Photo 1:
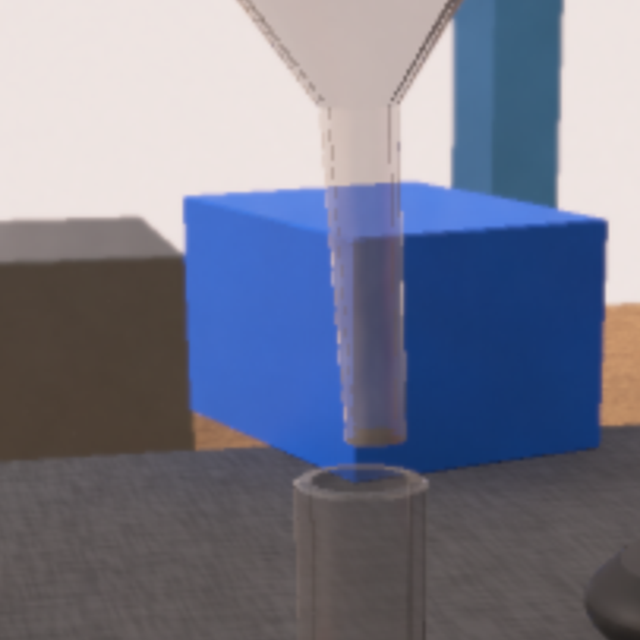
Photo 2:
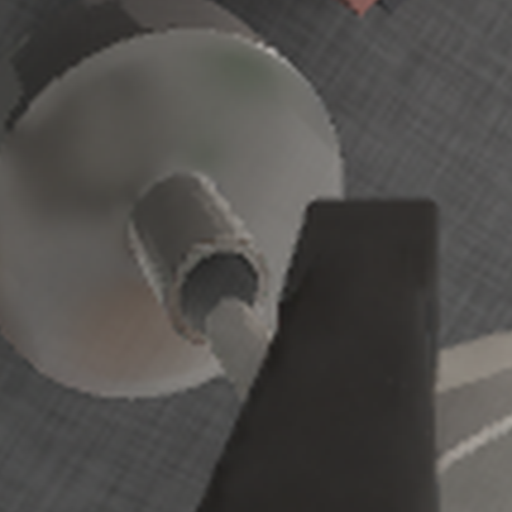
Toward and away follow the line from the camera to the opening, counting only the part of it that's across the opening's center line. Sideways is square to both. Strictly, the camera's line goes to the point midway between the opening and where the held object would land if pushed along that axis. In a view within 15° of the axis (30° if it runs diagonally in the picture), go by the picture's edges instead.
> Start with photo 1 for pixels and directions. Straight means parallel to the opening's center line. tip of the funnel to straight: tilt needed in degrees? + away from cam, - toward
+2°

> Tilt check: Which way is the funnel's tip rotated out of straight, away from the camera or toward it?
The tip is rotated 2° toward the camera.

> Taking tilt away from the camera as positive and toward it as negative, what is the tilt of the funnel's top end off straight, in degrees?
+2°

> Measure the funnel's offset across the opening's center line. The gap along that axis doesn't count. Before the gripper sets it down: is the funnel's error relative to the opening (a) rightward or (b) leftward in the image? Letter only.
a

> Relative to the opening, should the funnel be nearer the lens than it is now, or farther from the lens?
Nearer

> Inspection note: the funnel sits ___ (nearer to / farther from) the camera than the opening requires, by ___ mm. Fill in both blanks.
Farther from, 1.8 mm

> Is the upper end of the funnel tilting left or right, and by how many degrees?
Left, 3 degrees

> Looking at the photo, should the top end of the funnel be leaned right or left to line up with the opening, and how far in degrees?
Right, 3°
